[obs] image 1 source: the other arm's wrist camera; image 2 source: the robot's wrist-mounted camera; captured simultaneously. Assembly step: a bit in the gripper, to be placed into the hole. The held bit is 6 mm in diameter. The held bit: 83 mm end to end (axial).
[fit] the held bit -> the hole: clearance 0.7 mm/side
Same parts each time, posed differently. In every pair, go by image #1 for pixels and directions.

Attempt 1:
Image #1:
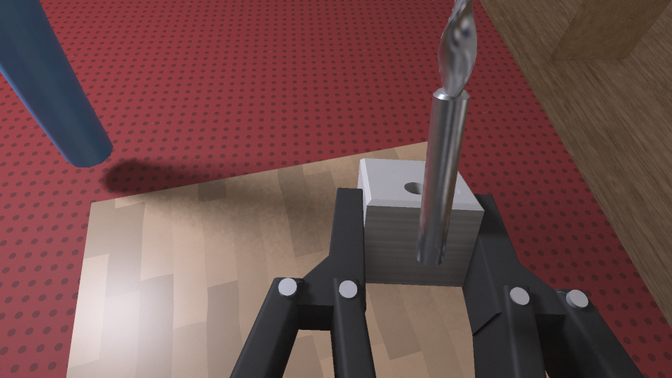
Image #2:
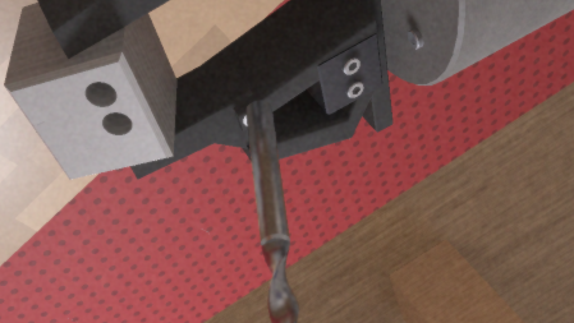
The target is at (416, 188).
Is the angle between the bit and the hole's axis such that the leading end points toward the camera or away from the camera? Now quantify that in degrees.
Away, 4°
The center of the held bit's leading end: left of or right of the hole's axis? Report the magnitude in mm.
Right, 6 mm
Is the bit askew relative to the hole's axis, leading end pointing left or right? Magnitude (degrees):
Right, 4°

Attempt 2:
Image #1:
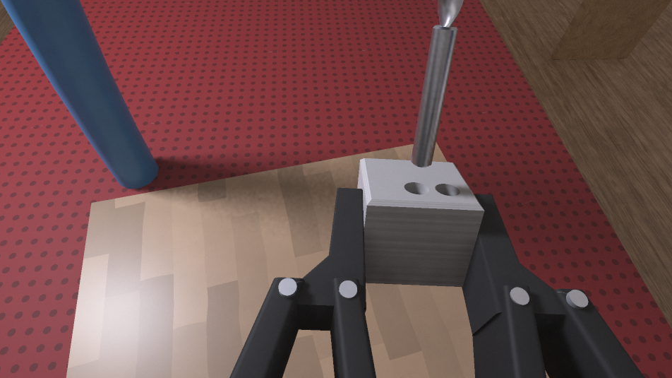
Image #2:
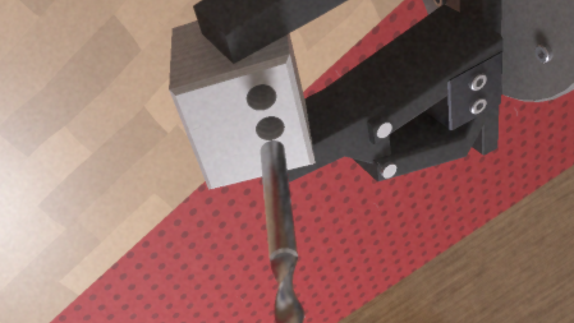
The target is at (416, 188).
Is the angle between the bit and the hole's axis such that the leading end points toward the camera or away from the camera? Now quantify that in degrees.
0°
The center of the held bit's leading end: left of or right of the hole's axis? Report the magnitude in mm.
0 mm
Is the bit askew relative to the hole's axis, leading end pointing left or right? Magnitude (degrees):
0°

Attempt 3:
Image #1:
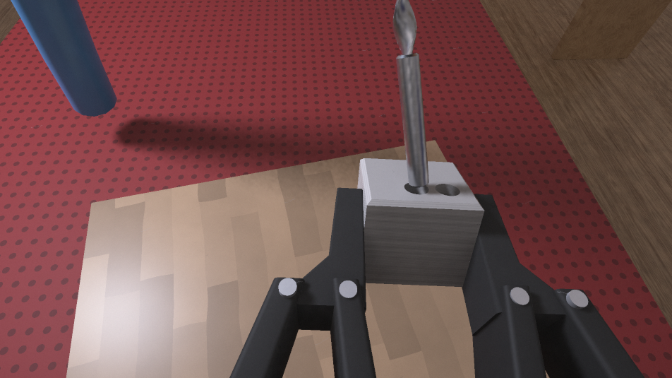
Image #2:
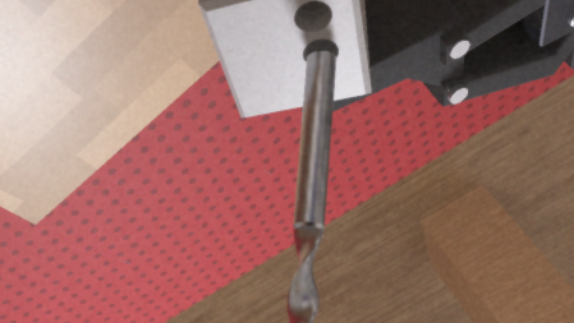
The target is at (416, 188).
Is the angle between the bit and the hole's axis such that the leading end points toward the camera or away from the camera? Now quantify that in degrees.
Toward, 4°
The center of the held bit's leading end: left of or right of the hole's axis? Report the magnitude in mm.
Right, 1 mm
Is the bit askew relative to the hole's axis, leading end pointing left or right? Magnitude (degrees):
Right, 14°

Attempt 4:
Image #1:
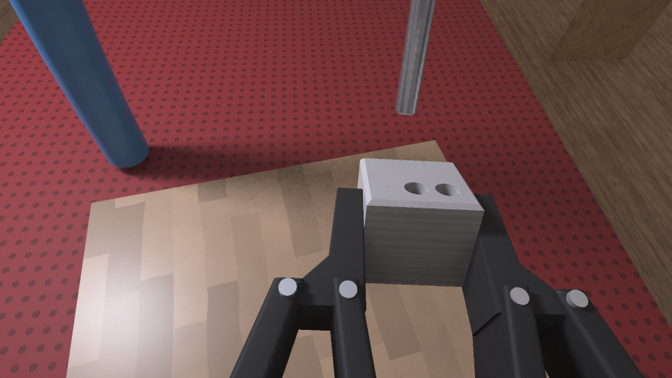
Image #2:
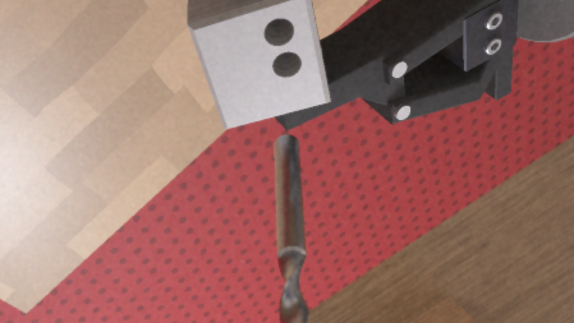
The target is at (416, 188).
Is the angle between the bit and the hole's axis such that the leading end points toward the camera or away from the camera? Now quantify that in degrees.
Toward, 2°
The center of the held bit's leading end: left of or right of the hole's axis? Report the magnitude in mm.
Left, 7 mm
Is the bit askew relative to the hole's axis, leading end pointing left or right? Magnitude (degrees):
Left, 1°
